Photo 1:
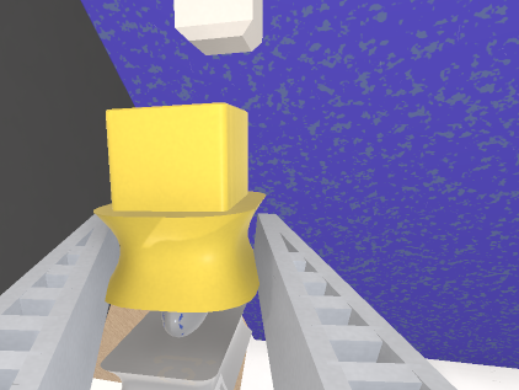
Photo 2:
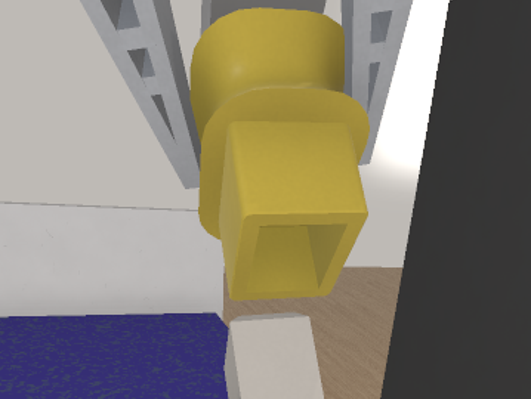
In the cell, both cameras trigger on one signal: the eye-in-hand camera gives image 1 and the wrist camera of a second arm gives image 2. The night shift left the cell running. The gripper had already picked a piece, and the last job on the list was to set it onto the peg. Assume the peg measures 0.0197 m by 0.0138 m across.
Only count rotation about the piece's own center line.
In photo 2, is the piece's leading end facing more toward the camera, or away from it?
Toward
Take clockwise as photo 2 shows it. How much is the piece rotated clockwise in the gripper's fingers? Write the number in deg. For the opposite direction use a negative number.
14.8
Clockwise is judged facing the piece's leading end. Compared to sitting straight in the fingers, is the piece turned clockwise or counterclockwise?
Clockwise
